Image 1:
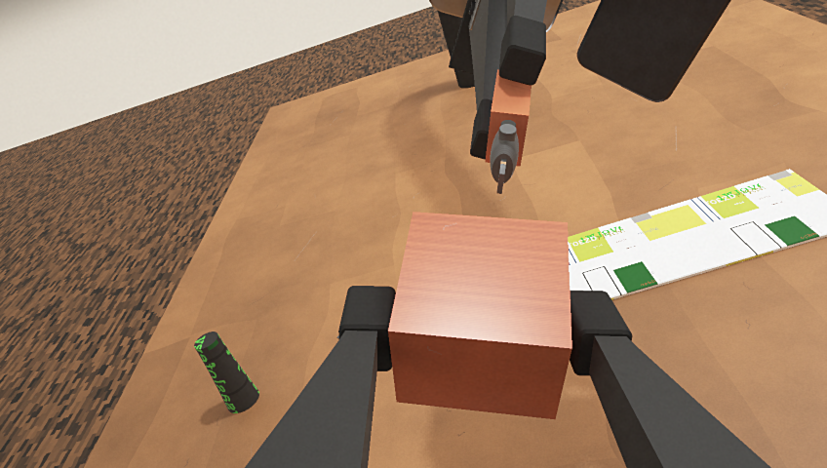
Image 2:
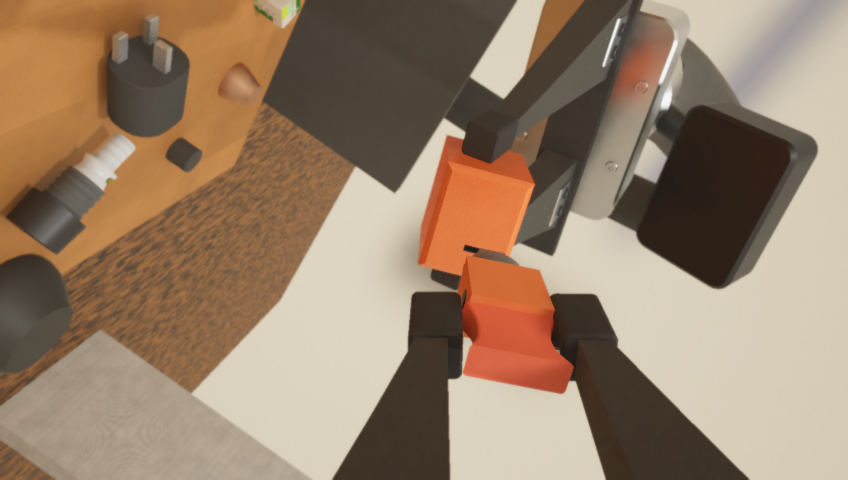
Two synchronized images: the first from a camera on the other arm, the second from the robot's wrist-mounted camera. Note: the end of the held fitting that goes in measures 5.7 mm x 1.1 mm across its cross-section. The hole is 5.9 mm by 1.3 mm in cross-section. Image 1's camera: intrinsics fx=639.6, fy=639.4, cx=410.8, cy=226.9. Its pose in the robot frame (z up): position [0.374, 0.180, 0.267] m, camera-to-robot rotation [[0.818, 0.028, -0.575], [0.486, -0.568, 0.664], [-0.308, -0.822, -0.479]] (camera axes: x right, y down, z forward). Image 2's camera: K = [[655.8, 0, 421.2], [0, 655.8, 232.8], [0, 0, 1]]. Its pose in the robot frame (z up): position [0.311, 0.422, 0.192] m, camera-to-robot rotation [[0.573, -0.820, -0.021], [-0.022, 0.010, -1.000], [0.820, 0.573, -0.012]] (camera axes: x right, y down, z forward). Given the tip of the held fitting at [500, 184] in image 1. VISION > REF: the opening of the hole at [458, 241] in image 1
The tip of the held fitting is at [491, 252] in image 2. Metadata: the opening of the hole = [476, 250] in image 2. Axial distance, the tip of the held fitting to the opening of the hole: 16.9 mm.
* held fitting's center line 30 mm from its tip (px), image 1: [510, 101]
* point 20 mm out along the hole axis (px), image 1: [466, 173]
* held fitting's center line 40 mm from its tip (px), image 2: [512, 347]
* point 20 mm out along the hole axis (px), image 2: [480, 287]
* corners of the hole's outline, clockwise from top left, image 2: [465, 245], [488, 251], [487, 256], [463, 250]
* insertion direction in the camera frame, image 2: [0.03, -0.37, 0.93]
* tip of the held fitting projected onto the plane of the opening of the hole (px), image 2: [486, 224]
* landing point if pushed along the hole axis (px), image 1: [496, 243]
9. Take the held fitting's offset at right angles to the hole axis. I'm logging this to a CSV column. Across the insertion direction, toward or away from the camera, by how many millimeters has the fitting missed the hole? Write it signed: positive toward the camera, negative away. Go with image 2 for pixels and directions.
6.4
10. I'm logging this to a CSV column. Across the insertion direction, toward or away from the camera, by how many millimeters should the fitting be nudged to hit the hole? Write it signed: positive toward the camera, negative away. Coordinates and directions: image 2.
-6.4
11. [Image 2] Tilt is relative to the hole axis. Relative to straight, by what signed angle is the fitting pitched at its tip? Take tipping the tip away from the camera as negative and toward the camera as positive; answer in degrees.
-2°
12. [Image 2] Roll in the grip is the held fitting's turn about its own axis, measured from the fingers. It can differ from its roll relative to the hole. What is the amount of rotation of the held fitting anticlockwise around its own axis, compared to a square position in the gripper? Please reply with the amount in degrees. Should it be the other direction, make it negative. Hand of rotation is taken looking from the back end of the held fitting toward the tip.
-12
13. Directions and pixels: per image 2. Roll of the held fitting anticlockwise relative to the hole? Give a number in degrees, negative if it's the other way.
3
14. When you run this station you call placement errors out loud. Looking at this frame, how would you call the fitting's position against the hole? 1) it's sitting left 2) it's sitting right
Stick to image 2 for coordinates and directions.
2
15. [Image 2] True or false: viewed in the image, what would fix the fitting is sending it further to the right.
False
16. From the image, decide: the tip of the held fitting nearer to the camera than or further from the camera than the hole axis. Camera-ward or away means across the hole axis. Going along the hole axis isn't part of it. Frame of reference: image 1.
nearer
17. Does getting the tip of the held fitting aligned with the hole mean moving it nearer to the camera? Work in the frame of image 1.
no
